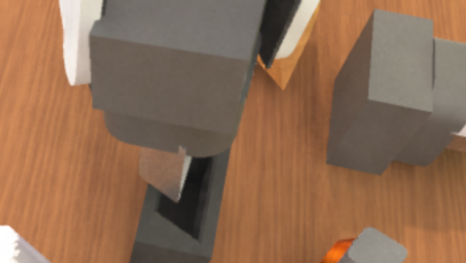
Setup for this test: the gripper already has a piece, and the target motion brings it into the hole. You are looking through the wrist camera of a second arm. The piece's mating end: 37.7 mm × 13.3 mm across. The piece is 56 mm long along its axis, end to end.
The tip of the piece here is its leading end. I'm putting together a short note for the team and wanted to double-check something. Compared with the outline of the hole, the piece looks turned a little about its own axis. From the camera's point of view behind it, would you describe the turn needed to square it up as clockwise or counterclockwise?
Counterclockwise

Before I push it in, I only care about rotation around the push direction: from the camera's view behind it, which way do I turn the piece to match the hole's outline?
Counterclockwise

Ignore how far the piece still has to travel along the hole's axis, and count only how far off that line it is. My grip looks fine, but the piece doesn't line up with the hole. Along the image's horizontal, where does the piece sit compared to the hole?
To the left of it.

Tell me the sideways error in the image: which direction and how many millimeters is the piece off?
Left, 7.3 mm

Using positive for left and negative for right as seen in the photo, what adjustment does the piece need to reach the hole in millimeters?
-7.3 mm

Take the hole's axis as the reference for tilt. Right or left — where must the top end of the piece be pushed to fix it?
It must be pushed to the right.

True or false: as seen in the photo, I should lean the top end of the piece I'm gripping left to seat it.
False

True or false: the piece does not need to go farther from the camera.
True

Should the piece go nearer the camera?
Yes

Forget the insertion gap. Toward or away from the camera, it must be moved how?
Toward the camera
